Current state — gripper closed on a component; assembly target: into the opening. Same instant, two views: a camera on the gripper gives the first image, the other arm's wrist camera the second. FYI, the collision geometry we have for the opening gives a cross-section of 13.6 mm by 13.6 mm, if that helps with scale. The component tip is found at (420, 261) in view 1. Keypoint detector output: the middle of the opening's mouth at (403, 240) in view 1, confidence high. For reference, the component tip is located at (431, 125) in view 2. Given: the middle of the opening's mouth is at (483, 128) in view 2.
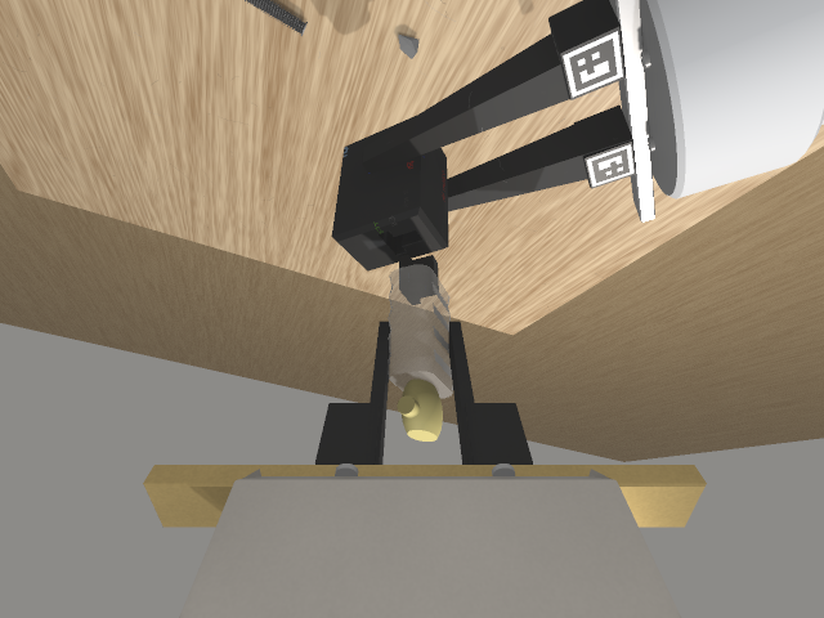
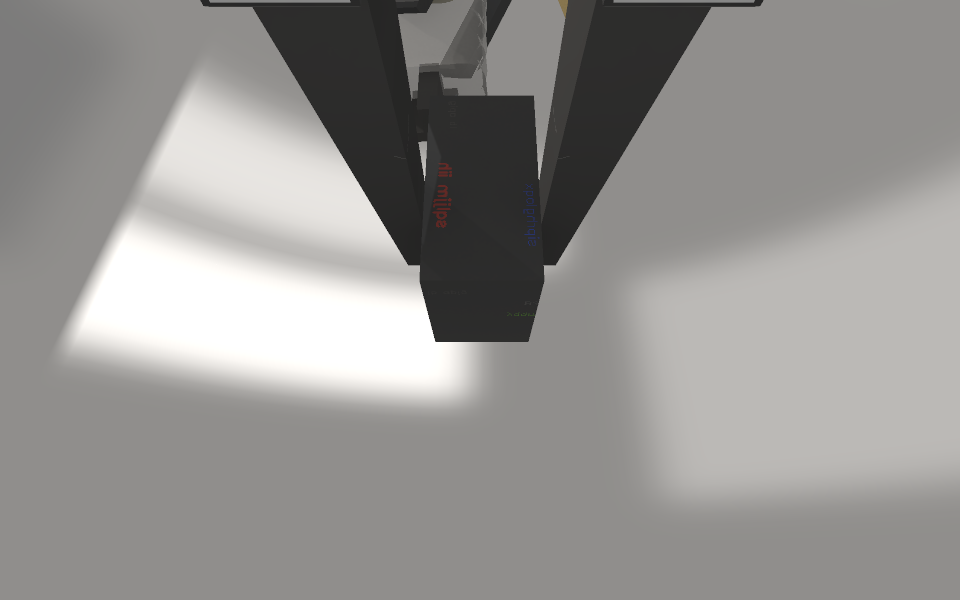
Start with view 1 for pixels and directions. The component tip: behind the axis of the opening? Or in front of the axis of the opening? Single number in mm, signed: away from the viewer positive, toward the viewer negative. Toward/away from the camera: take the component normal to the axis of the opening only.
12.2
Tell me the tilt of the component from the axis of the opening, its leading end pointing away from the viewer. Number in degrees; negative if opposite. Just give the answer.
1
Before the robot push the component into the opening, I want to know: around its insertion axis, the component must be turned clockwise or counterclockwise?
Counterclockwise
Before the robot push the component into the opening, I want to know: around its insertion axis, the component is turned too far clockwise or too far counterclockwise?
Too far clockwise
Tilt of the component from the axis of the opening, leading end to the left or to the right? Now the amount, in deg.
1° left
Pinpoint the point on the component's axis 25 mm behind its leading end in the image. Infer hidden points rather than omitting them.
(421, 316)
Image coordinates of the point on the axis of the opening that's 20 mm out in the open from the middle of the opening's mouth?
(401, 285)
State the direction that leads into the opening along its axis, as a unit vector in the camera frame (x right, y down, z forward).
[0.02, -0.87, 0.50]
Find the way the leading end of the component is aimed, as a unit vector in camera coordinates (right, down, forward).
[0.00, -0.86, 0.51]
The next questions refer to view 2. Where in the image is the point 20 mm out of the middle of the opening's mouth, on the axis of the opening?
(483, 74)
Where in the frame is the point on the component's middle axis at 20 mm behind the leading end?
(433, 69)
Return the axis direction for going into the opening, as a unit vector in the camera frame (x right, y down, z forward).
[0.00, 0.91, -0.41]
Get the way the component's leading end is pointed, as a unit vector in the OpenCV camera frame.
[0.00, 0.92, -0.39]
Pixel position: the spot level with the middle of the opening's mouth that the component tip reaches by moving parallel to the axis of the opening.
(431, 127)
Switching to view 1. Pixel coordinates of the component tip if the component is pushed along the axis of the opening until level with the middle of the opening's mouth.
(420, 260)
